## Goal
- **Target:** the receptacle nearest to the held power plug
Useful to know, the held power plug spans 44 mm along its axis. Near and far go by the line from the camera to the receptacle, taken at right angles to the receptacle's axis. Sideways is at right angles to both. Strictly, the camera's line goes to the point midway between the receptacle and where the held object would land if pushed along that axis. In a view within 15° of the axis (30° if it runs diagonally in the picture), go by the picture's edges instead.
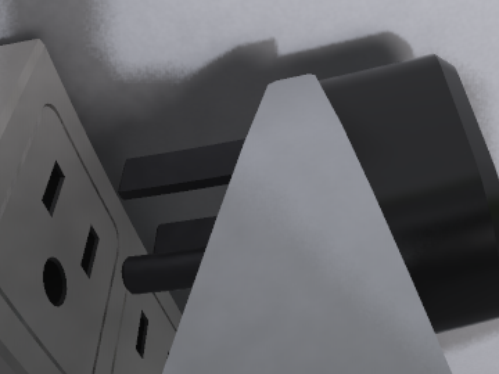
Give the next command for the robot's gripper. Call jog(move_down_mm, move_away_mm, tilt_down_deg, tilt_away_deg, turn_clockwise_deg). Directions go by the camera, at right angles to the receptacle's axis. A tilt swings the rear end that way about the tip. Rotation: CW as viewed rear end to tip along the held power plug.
jog(0.0, 0.0, 0, 0, 0)
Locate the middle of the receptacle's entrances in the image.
(64, 248)
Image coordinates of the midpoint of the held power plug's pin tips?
(134, 241)
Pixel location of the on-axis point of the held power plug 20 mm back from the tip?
(289, 218)
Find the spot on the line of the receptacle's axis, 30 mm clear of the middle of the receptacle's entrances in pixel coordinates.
(291, 218)
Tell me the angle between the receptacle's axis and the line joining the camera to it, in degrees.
64.2
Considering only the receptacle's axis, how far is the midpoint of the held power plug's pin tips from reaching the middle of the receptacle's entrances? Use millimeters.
9.8 mm
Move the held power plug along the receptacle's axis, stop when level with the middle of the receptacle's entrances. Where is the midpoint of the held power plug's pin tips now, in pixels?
(64, 248)
